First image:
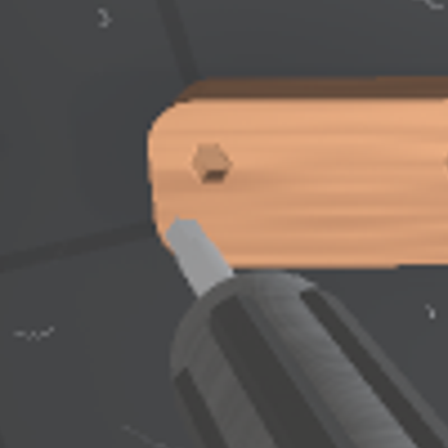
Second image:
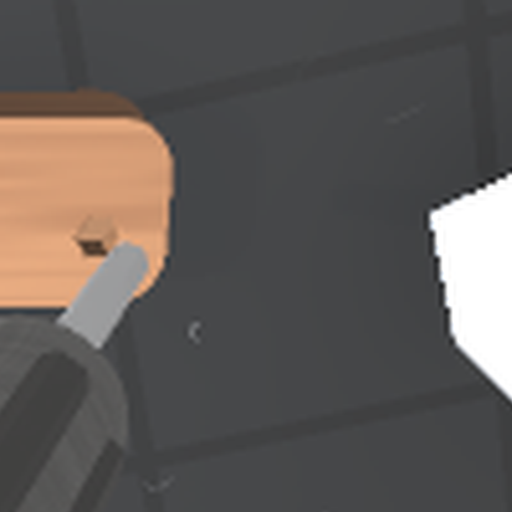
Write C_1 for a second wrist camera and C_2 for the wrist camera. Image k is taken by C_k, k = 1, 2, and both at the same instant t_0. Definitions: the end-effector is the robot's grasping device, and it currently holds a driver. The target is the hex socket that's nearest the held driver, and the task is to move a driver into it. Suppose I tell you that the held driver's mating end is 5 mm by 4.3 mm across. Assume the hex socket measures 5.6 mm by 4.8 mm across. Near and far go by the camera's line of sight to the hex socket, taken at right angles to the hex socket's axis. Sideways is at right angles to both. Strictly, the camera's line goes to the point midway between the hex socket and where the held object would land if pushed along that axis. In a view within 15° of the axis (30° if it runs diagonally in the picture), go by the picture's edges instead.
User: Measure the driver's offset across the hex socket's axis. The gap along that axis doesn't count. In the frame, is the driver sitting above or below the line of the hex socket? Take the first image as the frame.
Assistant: Below
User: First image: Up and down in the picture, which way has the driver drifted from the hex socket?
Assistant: Down
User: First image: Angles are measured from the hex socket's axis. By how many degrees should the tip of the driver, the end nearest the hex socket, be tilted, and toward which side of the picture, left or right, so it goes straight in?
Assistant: 22° to the right
